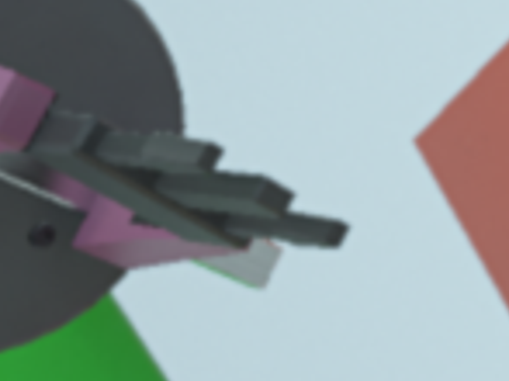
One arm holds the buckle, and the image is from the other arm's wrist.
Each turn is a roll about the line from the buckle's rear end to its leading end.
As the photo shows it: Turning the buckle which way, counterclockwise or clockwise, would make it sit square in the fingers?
counterclockwise
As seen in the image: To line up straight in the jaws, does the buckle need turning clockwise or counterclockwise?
counterclockwise
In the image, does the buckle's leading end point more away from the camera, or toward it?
toward
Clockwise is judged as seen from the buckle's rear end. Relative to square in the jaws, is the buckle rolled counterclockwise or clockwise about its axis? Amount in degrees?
counterclockwise, 4.6°
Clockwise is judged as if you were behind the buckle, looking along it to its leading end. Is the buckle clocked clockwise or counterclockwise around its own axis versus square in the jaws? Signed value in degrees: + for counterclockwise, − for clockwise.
+4.6
